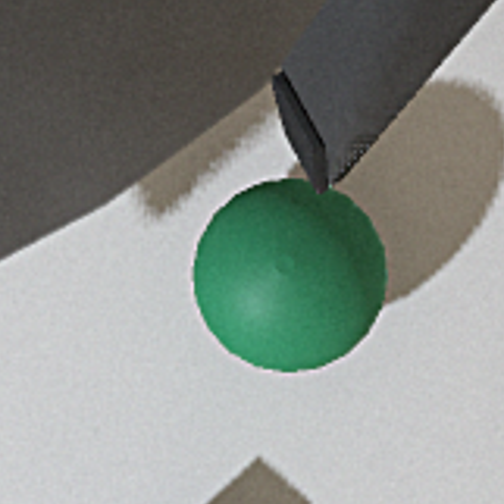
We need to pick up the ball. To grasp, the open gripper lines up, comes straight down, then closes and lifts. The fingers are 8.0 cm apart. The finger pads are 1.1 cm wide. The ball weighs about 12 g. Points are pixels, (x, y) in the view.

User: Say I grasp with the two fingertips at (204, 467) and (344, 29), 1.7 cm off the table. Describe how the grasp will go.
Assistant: It's held firmly, and lifts cleanly.
